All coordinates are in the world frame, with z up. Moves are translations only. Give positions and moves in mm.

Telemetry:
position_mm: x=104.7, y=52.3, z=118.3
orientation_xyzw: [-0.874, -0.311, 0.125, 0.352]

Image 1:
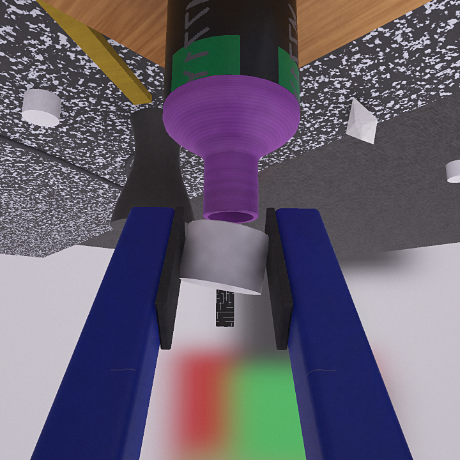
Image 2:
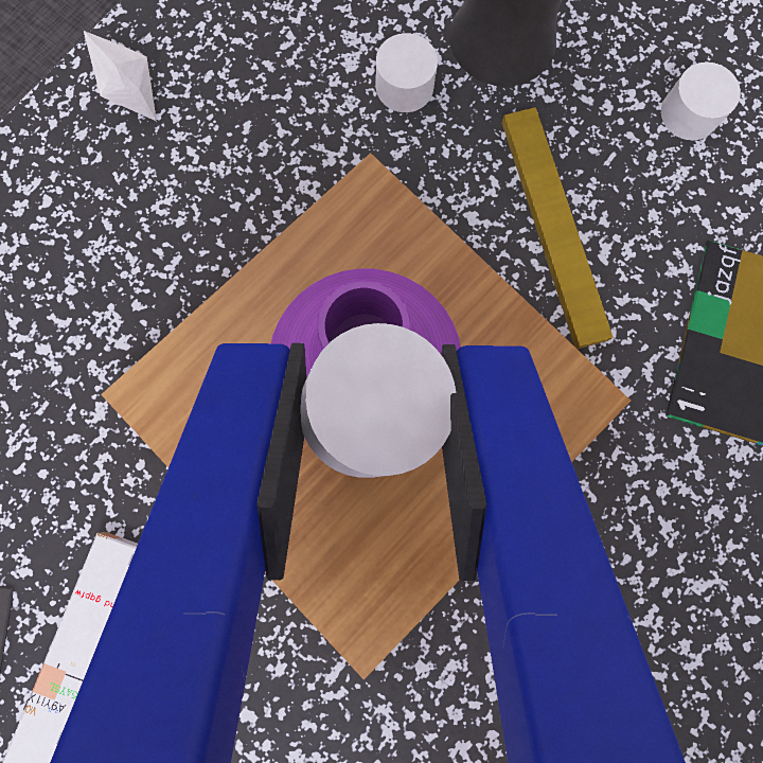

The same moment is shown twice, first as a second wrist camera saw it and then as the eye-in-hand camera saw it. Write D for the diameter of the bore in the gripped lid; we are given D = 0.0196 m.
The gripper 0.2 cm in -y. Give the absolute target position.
x=104.7, y=50.3, z=118.3
